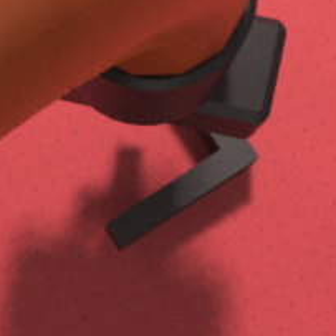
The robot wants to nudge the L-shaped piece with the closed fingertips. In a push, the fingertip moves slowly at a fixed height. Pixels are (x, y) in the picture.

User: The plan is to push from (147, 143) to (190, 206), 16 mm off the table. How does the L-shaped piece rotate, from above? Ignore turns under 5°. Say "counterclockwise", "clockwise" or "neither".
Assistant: counterclockwise

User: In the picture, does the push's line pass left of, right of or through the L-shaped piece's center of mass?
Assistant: Left of it

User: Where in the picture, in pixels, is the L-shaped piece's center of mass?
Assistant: (189, 163)

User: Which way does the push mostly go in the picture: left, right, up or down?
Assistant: down
